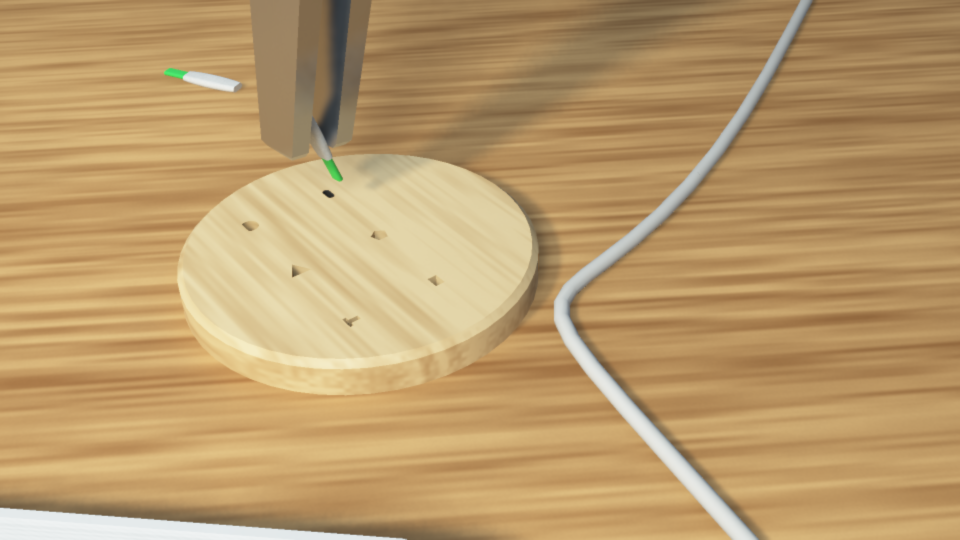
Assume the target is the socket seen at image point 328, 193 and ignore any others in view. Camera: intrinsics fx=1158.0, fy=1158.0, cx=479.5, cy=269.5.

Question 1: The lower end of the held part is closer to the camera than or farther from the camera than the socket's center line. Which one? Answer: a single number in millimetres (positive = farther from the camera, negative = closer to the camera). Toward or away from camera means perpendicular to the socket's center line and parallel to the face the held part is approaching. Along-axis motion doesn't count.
-9.7
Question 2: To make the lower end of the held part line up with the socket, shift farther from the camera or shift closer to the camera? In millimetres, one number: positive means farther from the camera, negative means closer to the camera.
+9.7
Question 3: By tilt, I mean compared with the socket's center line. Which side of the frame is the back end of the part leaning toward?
Left
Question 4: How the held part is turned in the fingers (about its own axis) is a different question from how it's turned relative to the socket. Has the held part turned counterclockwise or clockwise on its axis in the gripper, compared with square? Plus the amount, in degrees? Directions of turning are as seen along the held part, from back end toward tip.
Unclear from this view: probably between 5° clockwise and 27° counterclockwise. A closer look or another angle would help.
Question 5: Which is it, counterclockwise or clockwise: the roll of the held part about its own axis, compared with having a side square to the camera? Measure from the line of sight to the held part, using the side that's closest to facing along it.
Counterclockwise
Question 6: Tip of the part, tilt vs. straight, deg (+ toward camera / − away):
-10°
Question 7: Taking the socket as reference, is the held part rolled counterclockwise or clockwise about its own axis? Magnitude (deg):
Unclear from this view: probably between 10° clockwise and 21° counterclockwise. A closer look or another angle would help.
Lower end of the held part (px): (337, 178)
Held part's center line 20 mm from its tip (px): (313, 133)
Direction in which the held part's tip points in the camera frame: [0.28, 0.62, 0.73]
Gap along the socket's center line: 11.7 mm
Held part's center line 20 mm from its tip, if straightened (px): (331, 122)
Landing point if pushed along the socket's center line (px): (341, 209)
